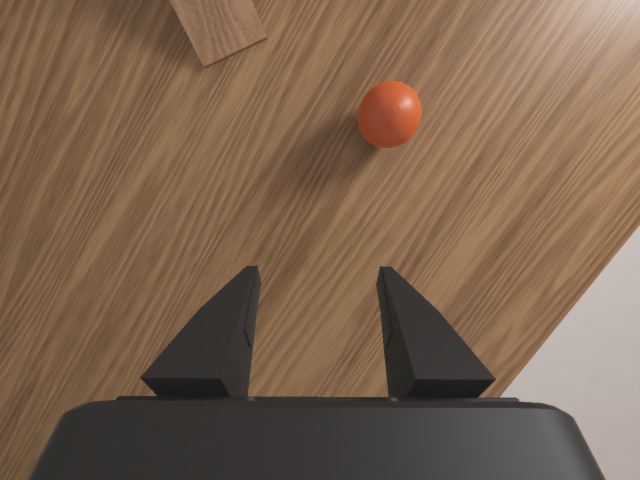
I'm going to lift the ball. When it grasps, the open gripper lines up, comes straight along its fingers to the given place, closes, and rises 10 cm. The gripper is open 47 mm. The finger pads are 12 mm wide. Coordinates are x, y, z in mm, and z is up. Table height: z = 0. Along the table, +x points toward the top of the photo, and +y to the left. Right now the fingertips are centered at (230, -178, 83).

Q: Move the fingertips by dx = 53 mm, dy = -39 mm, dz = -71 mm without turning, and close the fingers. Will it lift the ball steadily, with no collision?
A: No.

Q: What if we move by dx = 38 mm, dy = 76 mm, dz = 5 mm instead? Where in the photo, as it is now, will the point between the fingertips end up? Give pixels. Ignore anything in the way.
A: (108, 178)

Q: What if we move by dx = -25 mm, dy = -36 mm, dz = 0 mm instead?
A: (406, 334)

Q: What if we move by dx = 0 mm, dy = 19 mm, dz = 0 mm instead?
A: (271, 275)

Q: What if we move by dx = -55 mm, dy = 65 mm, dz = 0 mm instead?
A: (167, 400)
